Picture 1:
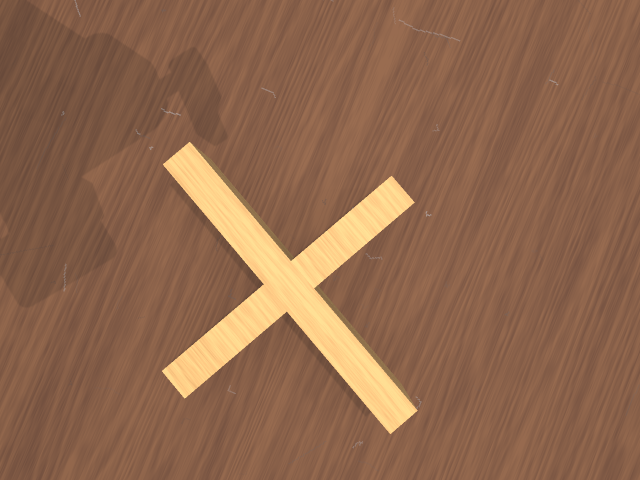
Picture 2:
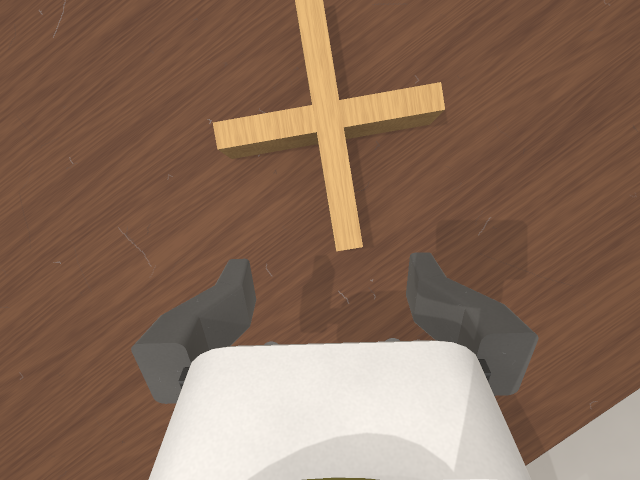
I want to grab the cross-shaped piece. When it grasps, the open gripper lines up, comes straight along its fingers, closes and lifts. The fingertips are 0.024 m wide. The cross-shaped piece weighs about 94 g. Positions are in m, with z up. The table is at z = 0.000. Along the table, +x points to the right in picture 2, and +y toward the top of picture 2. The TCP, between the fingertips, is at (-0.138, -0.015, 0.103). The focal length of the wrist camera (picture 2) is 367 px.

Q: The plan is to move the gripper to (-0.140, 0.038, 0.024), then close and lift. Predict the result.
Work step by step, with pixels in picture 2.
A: Open fingertips: (274, 178) and (377, 174)
Their height above the table: 0.024 m
Way in: clear.
The fingers overlap it by 0.017 m from their tips.
Width at the pads: 0.017 m
Once gripped, the pads press on it head-on.
Weight: about 94 g
Center of mass: (328, 123)
The pads can hold that.
Answer: It's held firmly, and lifts cleanly.
